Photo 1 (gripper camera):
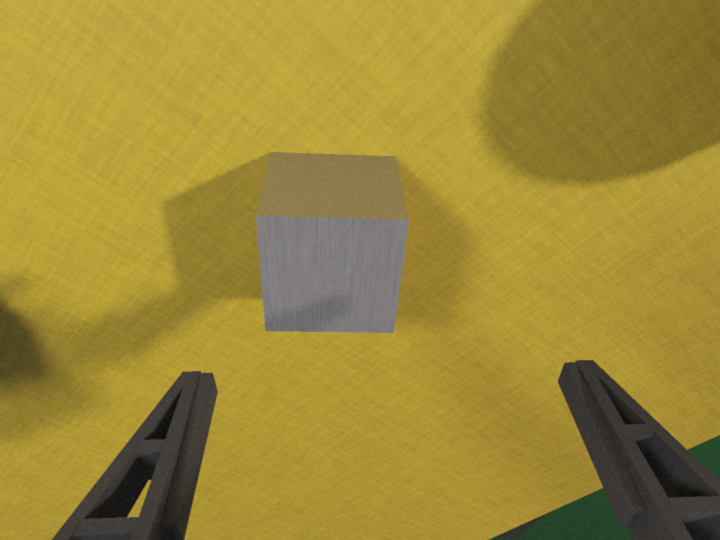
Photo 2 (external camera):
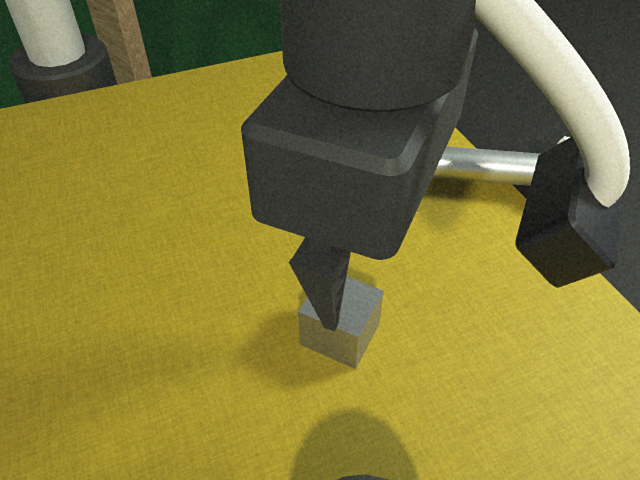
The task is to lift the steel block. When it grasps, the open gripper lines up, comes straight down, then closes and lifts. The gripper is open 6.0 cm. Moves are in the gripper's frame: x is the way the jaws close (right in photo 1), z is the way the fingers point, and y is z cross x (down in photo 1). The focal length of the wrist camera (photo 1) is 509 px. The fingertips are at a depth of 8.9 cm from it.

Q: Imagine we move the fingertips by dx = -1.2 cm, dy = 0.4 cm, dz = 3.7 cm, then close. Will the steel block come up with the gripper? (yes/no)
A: no
